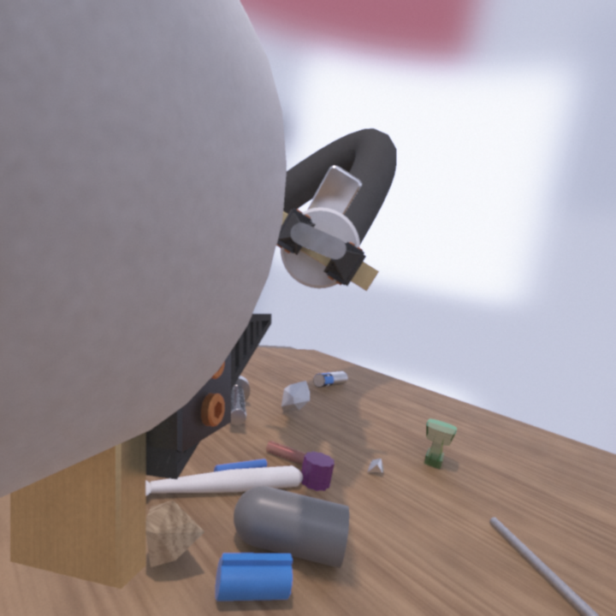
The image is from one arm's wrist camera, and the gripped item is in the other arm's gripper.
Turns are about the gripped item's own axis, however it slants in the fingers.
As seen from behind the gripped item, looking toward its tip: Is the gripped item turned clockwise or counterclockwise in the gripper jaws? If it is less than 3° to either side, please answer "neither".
Clockwise
